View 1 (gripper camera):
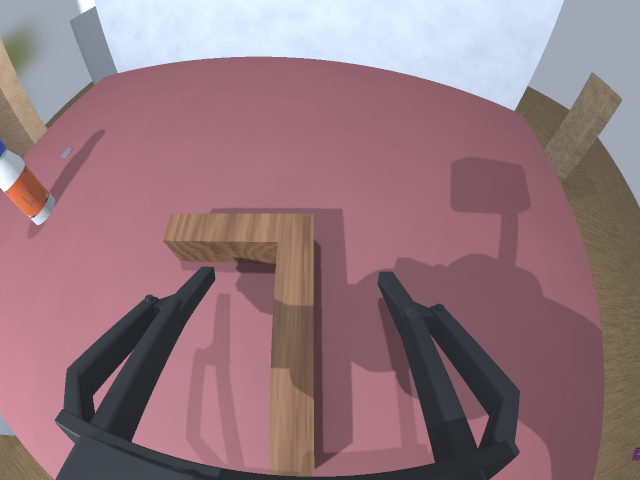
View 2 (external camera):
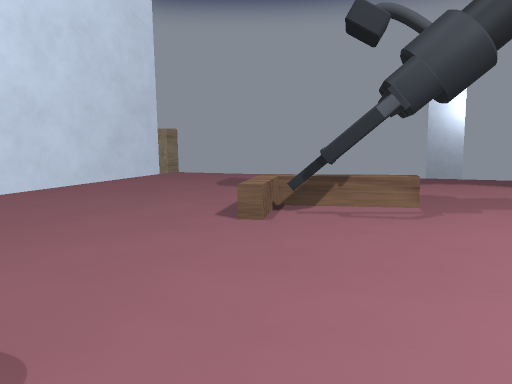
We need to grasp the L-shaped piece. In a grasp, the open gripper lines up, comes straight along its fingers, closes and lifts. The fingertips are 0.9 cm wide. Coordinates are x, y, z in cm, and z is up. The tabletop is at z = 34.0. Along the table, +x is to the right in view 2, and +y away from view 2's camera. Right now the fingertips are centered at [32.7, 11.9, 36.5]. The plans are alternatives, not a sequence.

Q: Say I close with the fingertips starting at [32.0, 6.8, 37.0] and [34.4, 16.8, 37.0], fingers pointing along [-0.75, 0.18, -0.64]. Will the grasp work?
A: Yes.

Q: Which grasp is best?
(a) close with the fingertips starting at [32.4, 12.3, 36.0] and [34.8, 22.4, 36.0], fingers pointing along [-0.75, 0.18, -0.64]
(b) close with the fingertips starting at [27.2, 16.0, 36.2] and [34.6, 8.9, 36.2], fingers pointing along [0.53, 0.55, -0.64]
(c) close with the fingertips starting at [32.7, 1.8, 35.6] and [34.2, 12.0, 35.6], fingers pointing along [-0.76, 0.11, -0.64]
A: (b)

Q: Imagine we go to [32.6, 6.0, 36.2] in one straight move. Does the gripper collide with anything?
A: Yes.
